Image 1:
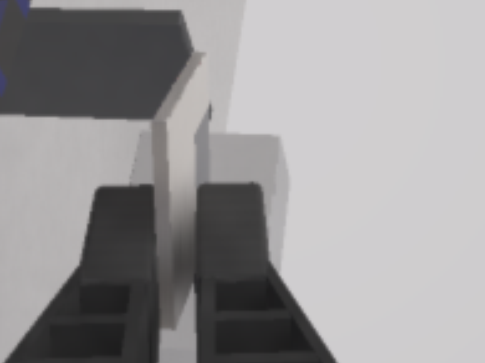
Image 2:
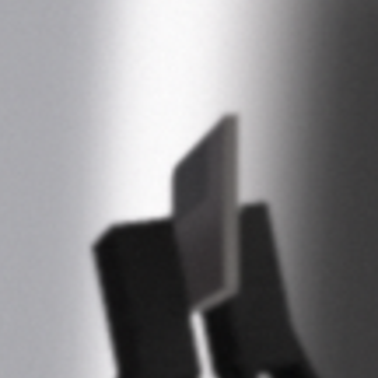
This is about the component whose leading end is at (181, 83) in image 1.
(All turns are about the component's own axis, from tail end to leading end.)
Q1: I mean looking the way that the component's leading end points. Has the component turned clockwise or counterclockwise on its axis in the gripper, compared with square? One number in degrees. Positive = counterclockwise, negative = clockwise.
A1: 12

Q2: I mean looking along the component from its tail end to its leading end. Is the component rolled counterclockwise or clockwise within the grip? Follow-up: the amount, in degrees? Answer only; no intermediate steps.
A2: counterclockwise, 12 degrees

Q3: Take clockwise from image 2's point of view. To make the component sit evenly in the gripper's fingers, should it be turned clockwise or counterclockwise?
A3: counterclockwise

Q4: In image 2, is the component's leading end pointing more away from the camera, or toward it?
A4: toward

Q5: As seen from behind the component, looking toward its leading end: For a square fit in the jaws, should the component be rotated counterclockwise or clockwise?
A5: clockwise
